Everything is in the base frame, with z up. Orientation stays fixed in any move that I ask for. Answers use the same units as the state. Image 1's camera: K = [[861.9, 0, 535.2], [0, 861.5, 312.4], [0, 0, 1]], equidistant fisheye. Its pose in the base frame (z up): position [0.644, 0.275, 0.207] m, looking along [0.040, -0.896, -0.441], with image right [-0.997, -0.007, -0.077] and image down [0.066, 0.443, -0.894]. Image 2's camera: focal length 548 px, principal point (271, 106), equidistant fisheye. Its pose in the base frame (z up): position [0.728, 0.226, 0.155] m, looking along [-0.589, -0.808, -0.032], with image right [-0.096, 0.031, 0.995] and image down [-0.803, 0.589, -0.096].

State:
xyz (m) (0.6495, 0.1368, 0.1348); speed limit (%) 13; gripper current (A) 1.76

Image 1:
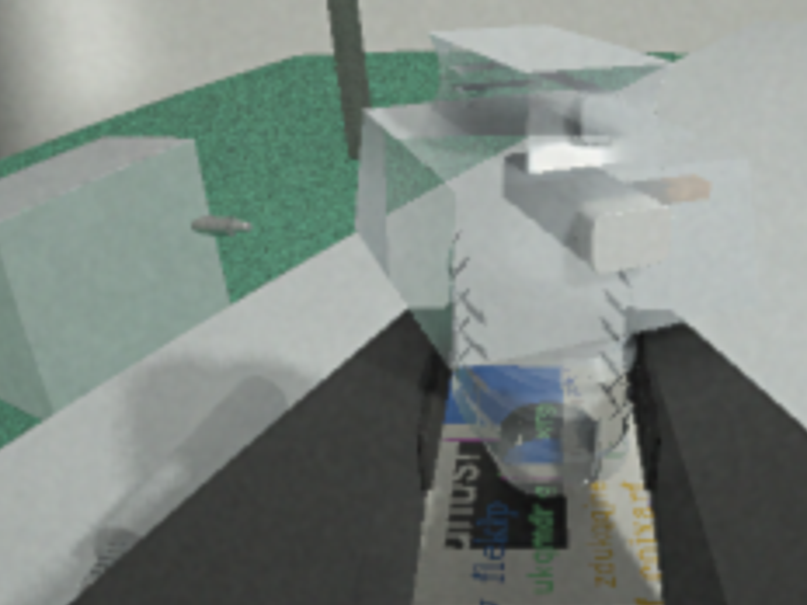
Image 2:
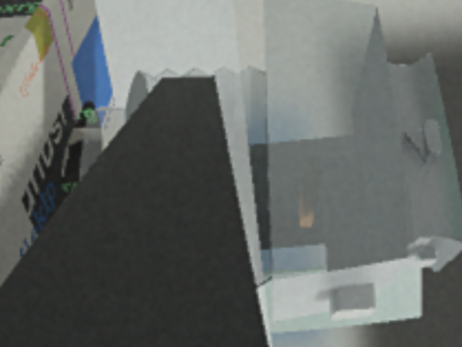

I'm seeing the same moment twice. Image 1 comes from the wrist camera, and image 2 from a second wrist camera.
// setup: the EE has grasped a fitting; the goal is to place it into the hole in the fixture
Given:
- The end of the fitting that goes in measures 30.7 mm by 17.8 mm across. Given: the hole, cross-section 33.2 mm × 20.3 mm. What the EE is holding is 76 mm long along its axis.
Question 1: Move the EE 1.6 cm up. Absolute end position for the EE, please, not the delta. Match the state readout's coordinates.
(0.6495, 0.1368, 0.1508)
